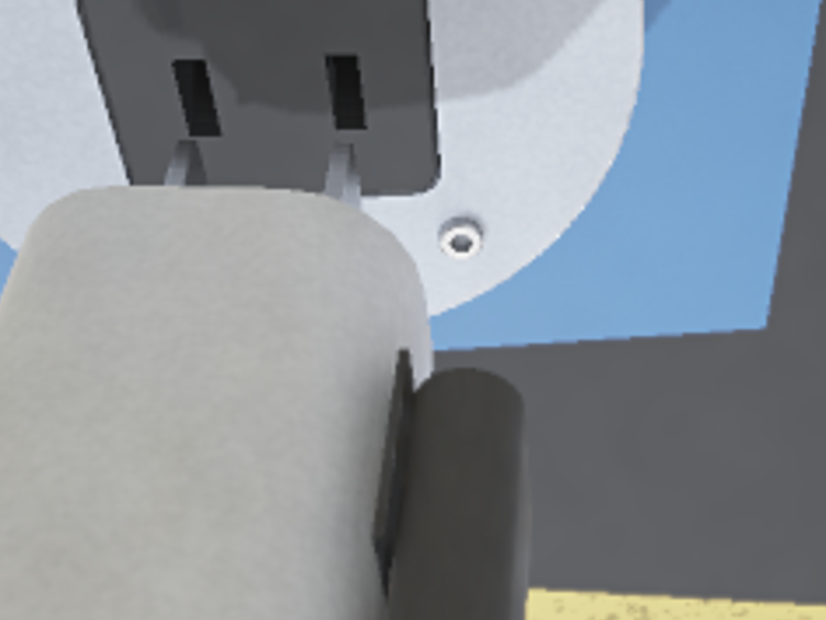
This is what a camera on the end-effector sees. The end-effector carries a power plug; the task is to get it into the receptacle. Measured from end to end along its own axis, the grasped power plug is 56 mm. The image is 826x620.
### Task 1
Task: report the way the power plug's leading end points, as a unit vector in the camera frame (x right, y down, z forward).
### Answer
[-0.01, -0.80, 0.60]
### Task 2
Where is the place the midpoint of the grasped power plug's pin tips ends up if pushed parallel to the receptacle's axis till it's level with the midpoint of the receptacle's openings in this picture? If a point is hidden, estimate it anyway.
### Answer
[274, 106]
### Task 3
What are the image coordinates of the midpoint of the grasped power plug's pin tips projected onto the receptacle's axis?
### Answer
[271, 159]
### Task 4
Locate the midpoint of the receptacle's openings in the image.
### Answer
[272, 96]
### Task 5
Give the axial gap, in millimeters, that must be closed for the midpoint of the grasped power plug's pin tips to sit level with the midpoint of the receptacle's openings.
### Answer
8.9 mm
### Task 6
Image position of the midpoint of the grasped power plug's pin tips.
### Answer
[273, 170]
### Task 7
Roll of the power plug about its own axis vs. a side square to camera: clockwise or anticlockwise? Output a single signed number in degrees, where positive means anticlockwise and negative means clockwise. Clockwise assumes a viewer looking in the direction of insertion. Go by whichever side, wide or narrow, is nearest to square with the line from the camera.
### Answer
21
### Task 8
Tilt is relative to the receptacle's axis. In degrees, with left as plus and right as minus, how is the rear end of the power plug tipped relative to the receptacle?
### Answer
+8°
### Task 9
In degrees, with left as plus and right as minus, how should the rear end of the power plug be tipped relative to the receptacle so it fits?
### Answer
-8°
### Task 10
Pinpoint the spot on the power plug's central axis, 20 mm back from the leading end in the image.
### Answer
[232, 337]
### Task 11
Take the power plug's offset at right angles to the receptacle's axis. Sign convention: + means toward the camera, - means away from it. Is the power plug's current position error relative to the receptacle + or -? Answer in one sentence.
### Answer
The error is -.
